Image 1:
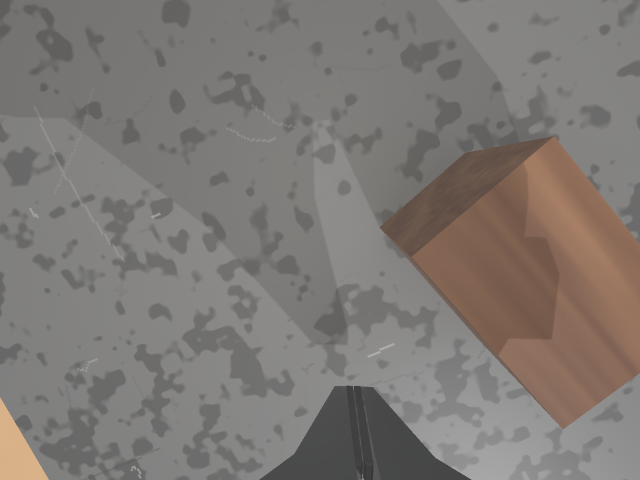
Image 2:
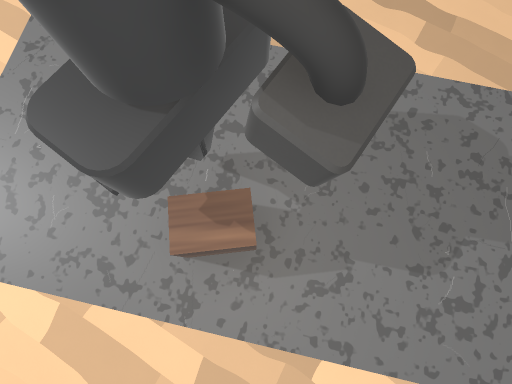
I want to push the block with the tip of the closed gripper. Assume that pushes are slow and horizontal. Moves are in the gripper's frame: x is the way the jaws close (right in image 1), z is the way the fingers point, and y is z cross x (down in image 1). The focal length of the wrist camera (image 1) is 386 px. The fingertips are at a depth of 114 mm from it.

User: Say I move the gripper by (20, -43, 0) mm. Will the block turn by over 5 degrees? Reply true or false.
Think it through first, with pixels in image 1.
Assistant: The push goes from (353, 391) to (431, 249).
In image 1, it goes mostly up.
The center of mass is at (505, 265). Projected to the push's height, it's at (485, 255).
The push's line passes left of the center of mass.
Pushing up, left of the center of mass, turns it clockwise.
Answer: true

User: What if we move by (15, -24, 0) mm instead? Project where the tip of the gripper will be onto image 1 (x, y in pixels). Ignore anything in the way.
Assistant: (408, 314)

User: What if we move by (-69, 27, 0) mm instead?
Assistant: (126, 467)

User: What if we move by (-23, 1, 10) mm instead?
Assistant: (281, 375)
